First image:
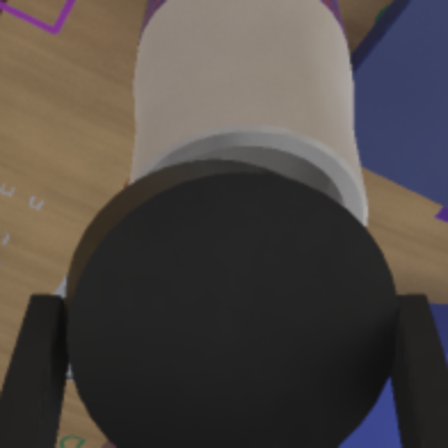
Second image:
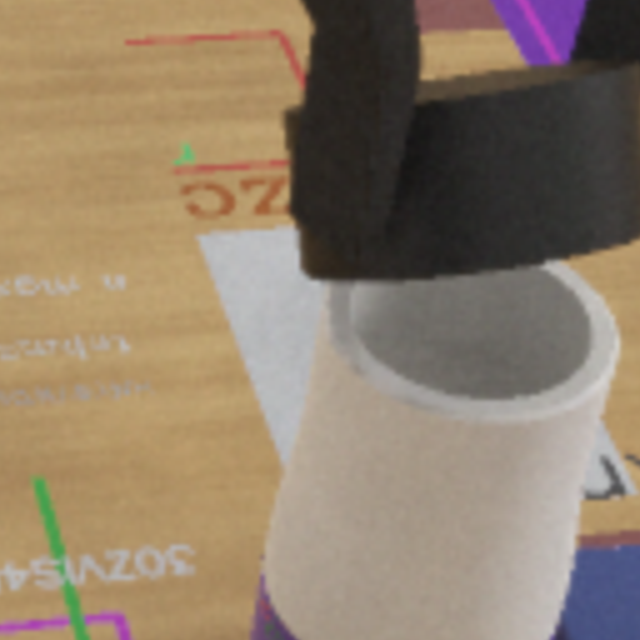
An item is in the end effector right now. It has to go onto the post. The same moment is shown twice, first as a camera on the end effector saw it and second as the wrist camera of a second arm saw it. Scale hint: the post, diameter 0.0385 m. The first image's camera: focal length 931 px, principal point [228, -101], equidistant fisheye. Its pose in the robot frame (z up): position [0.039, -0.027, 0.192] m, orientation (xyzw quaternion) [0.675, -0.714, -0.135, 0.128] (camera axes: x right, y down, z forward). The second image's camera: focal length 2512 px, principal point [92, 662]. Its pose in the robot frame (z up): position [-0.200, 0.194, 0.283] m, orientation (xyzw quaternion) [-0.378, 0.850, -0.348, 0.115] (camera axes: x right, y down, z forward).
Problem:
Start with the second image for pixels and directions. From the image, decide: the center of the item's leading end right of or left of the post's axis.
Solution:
Left
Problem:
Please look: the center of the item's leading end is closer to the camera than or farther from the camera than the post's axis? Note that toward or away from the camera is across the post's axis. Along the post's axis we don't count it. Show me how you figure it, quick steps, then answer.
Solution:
The second image: leading end at [476, 251], post at [471, 318]
The first image: leading end at [212, 301], post at [246, 224]
Let g be the gap along the axis, d the offset away from the second image's camera, and s the offset to the right in the second image
s ≈ -1.2 mm
In the second image it looks 8.2 mm out along the axis: 0.79 g + 0.62 d = 8.2
In the first image it looks 11.4 mm out along the axis: 0.66 g - 0.42 d + 0.62 s = 11.4
Solving: g = 14.8 mm, d = -5.6 mm
=> Closer
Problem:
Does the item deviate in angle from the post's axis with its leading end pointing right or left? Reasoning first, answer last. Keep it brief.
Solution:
Leading end at [476, 251]
20 mm back along its center line: [459, 85]
If it were straight, that would be at [507, 114]
The difference has a component of 54.2 px left
At about 8.47 px/mm, that's 54.2 / 8.47 = 6.4 mm
Its tail end leans asin(6.4 / 20) = 19° that way, so its leading end points right
=> Right
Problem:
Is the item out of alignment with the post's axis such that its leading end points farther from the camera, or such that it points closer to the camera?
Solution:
Closer
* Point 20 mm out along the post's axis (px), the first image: [249, 316]
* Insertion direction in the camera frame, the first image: [0.00, -0.37, 0.93]
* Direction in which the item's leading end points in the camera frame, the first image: [-0.19, 0.19, 0.96]
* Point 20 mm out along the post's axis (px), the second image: [500, 191]
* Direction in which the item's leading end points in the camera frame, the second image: [0.15, 0.95, 0.26]
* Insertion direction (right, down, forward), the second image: [-0.07, 0.68, 0.73]
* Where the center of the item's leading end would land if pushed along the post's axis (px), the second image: [455, 344]
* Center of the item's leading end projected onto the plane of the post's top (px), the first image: [213, 235]
